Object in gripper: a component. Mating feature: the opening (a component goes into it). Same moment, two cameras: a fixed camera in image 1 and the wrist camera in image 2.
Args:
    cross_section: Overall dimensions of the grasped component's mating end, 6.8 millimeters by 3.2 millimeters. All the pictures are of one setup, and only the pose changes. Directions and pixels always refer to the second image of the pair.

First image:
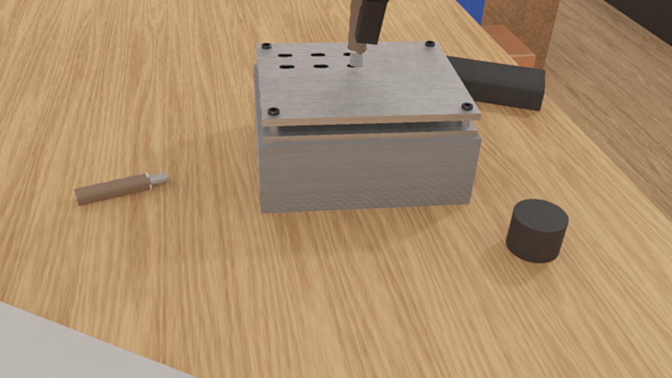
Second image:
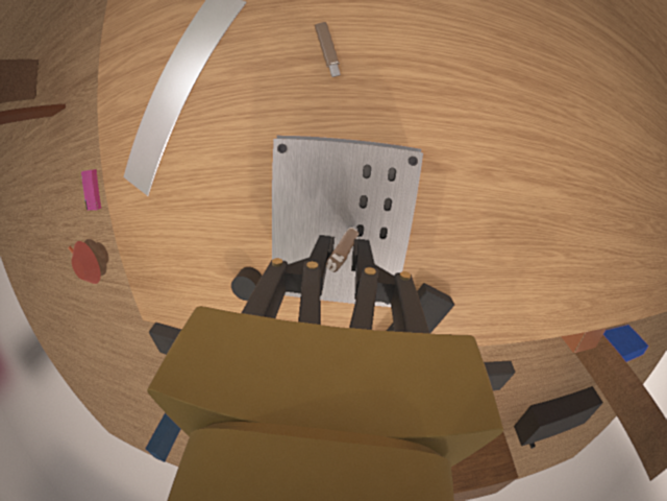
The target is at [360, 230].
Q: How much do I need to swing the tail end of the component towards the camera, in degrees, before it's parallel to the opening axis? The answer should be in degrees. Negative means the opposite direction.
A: -2
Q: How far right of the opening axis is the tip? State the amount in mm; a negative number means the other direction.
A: -4
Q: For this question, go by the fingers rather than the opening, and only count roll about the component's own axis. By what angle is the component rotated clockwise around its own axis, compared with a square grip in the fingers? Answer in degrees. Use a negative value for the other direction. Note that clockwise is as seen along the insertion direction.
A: +30
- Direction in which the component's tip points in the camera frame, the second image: [0.23, -0.37, 0.90]

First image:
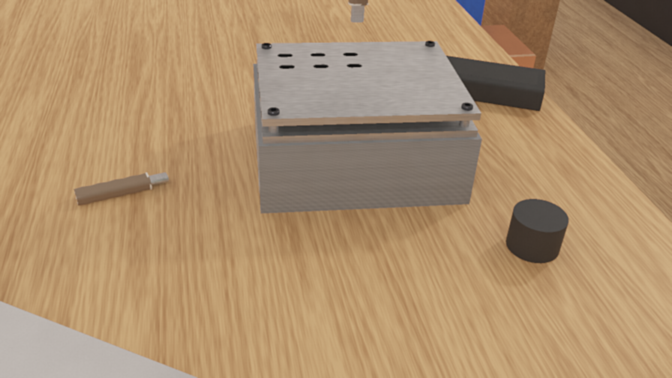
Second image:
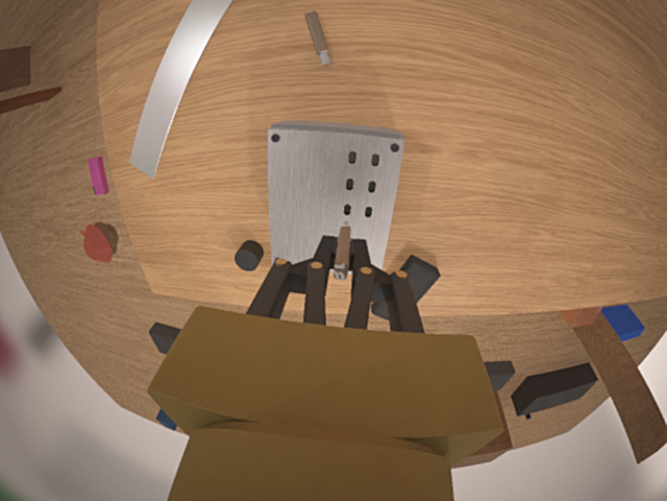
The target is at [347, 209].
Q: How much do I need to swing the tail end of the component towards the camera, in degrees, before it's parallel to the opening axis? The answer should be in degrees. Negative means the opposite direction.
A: 0
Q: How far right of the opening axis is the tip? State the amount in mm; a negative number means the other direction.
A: 0
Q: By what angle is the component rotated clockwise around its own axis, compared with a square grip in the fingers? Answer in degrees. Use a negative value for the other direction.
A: 0
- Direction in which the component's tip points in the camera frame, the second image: [0.08, -0.52, 0.85]

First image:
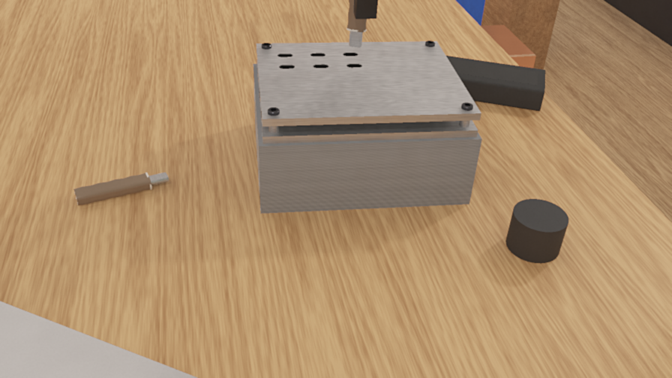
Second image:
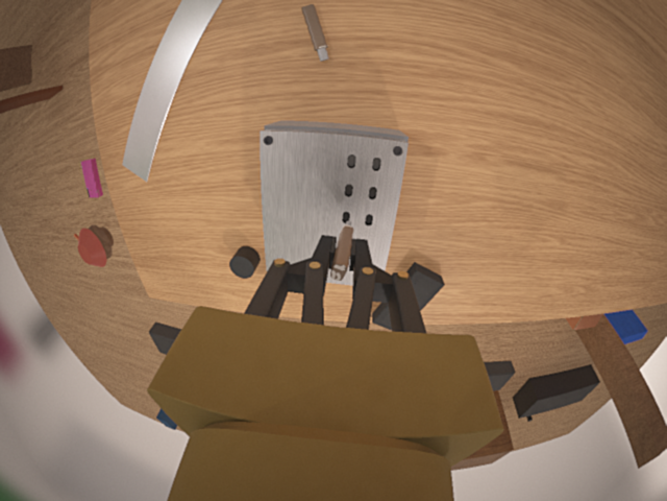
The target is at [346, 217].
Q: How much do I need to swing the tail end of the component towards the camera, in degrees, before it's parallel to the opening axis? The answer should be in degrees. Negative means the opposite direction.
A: +1
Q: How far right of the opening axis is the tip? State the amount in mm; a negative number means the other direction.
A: +2
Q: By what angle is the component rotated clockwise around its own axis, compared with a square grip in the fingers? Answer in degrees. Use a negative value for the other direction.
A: +17
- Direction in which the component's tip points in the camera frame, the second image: [0.13, -0.53, 0.84]

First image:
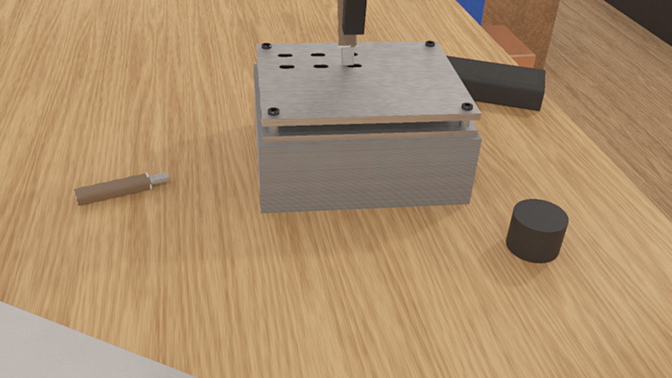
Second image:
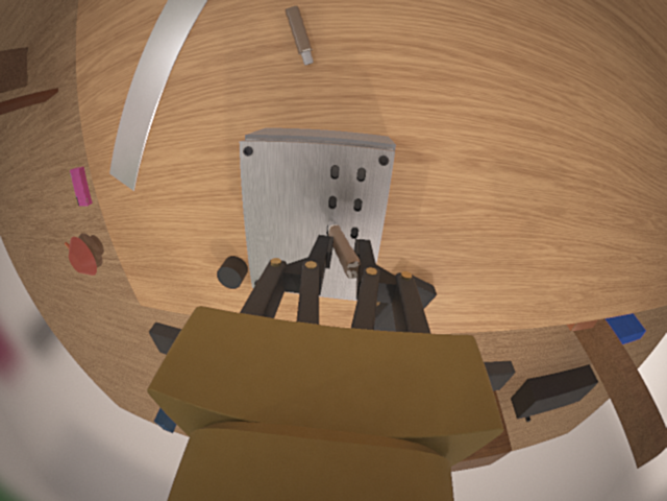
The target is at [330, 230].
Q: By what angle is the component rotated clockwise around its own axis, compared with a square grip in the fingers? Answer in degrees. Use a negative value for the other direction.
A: 0
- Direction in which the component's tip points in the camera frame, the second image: [-0.23, -0.51, 0.83]

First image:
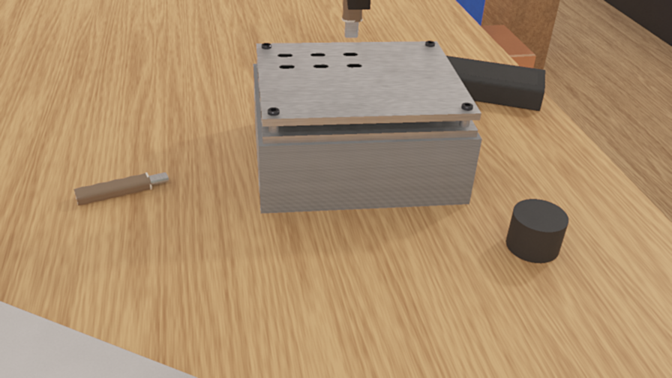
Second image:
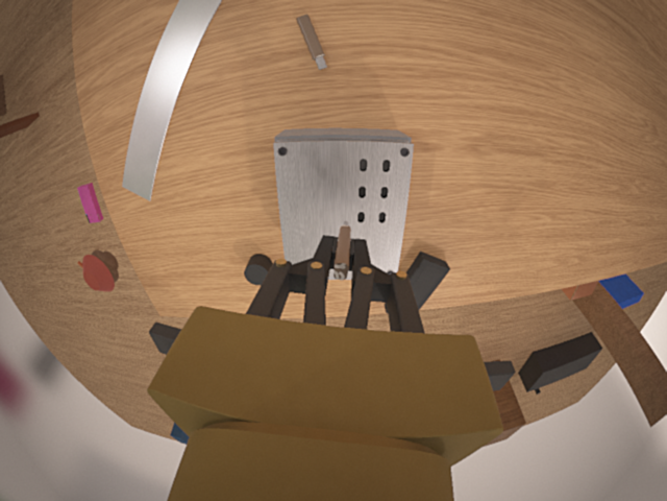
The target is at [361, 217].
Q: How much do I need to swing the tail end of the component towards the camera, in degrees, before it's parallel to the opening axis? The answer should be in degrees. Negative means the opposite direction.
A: -2
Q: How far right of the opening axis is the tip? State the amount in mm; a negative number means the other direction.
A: -10
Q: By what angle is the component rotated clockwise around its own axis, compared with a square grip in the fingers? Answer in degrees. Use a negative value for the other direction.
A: 0
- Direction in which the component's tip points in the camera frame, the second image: [0.08, -0.52, 0.85]
